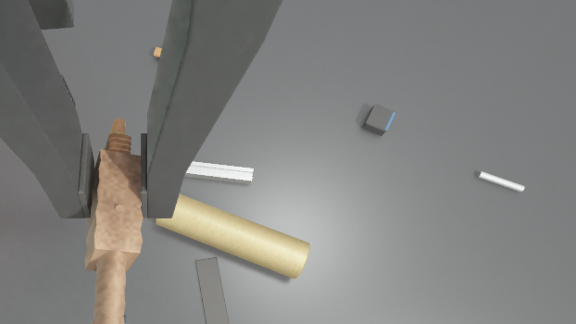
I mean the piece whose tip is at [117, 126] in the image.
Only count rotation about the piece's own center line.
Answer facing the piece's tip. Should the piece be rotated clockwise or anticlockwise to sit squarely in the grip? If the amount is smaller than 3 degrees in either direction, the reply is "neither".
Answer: clockwise
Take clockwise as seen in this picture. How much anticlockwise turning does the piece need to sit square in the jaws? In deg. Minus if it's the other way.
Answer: 15
